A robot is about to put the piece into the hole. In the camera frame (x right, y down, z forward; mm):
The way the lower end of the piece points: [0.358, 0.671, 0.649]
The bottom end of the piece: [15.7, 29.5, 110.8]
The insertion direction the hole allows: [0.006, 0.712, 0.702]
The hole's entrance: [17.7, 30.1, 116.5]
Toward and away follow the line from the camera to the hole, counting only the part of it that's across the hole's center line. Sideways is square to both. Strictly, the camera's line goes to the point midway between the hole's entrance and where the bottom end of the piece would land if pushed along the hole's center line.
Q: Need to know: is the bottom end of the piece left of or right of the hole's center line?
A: left
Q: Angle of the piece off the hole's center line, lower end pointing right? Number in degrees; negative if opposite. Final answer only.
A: 20.1
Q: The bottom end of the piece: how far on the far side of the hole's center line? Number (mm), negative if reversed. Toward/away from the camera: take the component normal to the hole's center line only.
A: -4.1
